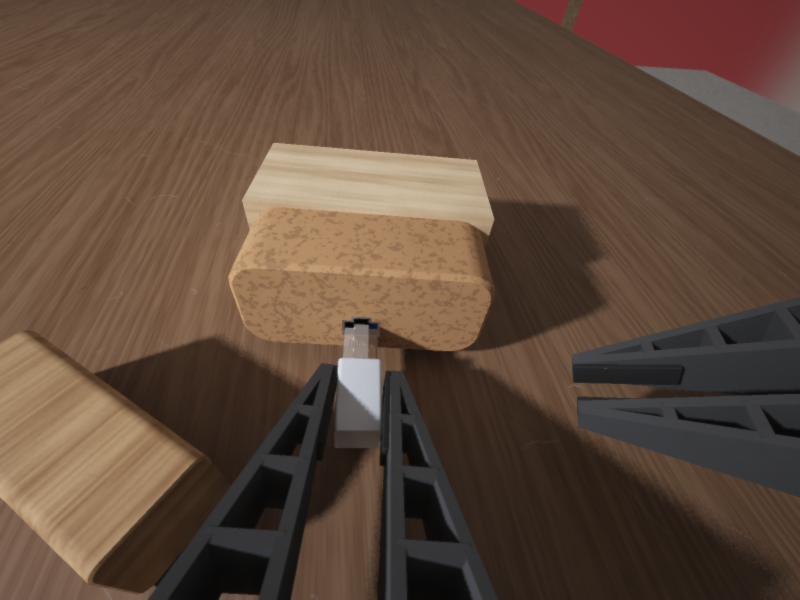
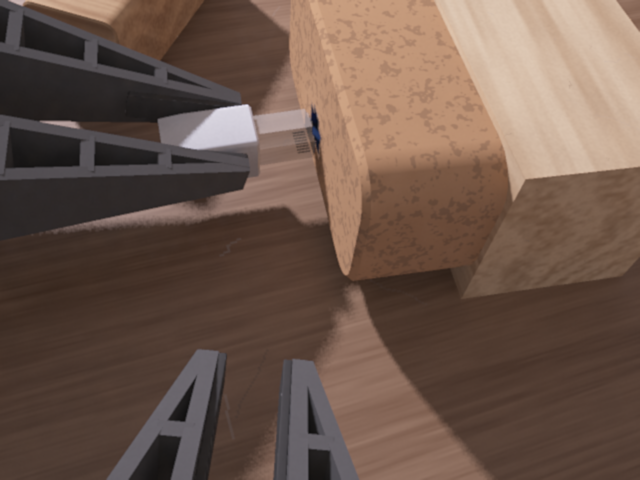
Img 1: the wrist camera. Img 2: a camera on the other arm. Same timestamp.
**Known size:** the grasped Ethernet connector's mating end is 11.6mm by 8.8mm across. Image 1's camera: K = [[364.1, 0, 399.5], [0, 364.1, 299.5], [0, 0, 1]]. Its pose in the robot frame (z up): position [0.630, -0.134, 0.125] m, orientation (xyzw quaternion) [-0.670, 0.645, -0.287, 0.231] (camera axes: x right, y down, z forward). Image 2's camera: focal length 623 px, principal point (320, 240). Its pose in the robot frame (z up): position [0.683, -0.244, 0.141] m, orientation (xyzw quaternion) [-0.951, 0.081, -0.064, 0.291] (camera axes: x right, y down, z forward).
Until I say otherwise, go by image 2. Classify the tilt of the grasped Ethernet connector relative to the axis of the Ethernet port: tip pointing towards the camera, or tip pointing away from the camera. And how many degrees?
Away, 1.2°
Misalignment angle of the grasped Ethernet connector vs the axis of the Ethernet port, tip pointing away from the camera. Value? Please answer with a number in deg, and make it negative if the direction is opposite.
1.2
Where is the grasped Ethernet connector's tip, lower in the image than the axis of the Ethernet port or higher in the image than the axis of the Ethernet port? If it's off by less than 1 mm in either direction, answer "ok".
ok
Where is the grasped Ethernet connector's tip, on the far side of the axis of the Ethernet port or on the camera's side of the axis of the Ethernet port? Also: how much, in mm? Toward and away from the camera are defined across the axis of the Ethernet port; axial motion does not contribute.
Far side, 0.6 mm
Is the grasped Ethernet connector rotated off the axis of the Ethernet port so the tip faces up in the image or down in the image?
Up
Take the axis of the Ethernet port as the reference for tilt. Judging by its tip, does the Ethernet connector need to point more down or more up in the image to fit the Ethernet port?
down
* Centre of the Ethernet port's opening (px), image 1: (361, 328)
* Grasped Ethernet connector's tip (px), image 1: (360, 333)
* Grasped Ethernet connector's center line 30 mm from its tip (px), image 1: (358, 411)
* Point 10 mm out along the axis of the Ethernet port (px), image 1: (358, 351)
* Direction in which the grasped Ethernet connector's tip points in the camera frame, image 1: [-0.05, -0.75, 0.66]
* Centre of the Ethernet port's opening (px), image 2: (315, 130)
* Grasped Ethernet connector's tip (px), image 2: (309, 132)
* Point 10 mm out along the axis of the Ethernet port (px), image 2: (278, 133)
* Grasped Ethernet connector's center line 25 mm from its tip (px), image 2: (217, 146)
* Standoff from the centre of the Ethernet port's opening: 1.5 mm
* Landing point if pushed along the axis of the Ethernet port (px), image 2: (315, 132)
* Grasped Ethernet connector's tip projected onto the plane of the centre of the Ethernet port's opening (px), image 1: (360, 330)
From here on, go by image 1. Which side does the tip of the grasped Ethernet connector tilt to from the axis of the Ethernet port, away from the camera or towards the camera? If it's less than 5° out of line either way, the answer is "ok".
ok
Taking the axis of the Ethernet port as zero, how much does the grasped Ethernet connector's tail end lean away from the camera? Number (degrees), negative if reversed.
1.1
